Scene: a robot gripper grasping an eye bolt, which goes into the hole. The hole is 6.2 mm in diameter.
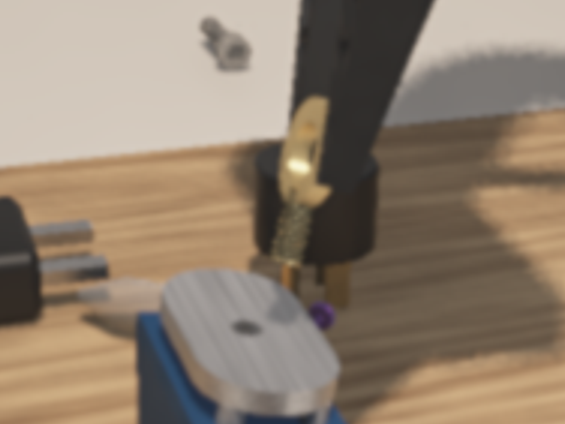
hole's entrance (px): (246, 328)
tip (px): (285, 261)
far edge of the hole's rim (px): (248, 321)
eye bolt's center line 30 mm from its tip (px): (325, 102)
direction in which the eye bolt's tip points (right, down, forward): [-0.24, 0.97, 0.06]
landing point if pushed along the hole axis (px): (273, 334)

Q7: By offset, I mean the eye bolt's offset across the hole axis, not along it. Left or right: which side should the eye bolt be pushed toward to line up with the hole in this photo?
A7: left

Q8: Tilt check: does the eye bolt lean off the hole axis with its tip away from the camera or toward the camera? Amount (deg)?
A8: toward, 18.9°

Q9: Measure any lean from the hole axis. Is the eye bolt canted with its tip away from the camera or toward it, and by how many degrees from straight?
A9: Tip toward the camera, 18.9°

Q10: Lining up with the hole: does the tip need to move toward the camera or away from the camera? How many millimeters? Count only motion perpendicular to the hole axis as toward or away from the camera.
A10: away, 1.0 mm
